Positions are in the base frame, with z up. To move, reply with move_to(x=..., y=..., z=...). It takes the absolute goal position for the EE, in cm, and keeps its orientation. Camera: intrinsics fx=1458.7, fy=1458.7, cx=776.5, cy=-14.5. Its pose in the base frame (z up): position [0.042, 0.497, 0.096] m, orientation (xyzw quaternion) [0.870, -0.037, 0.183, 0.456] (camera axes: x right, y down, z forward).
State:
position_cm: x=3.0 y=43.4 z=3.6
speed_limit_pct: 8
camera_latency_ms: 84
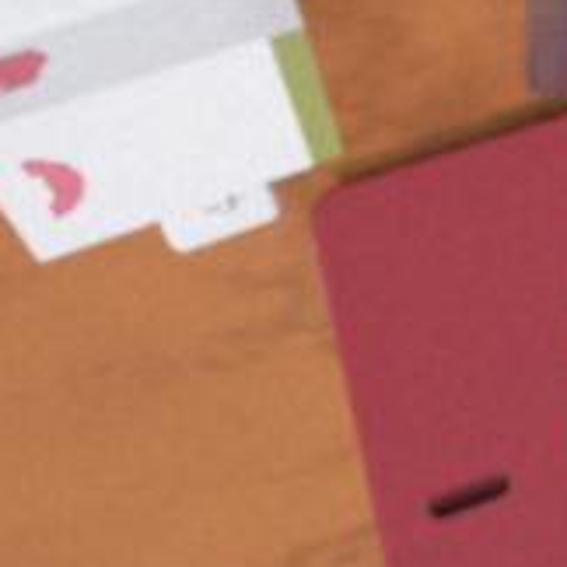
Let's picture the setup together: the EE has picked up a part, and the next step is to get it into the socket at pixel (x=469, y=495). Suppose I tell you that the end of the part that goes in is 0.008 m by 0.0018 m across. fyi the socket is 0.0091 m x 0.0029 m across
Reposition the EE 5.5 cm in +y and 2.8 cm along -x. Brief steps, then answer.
Now at x=3.0 y=43.4 z=3.6
Move by x=-2.8 y=5.5 z=0.0
x: 3.0 - 2.8 = 0.2
y: 43.4 + 5.5 = 48.9
z: 3.6 + 0.0 = 3.6
Final answer: move_to(x=0.2, y=48.9, z=3.6)
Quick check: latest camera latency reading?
84 ms
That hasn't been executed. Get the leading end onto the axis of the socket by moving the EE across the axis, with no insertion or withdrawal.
move_to(x=3.6, y=43.5, z=4.3)
